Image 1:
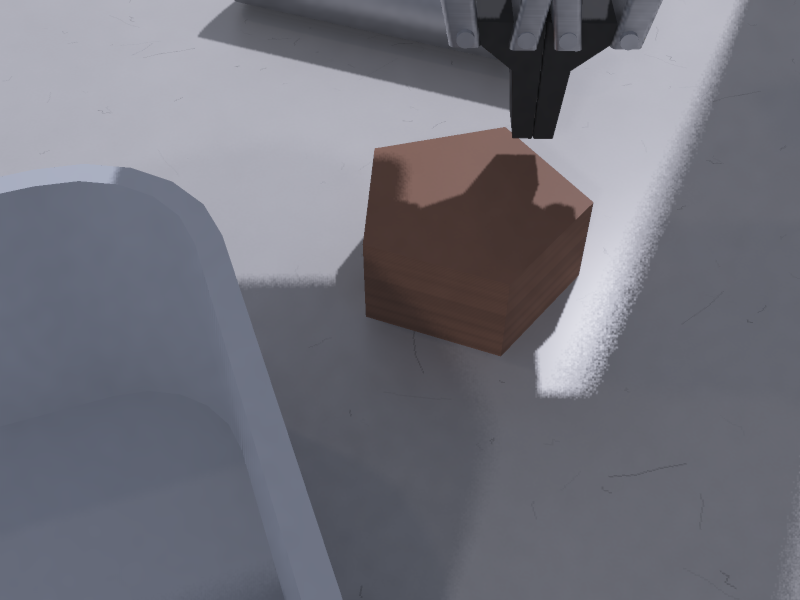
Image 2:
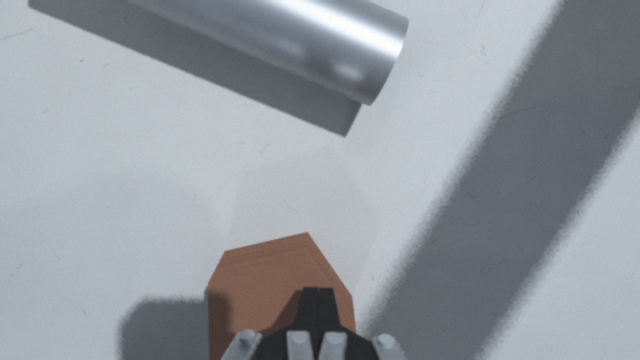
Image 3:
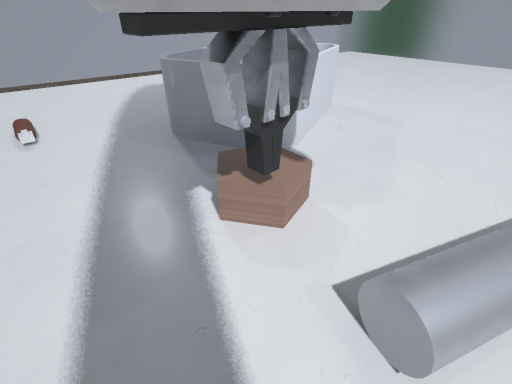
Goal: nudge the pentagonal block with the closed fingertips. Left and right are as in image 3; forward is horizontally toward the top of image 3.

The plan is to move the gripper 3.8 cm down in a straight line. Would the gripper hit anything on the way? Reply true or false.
true
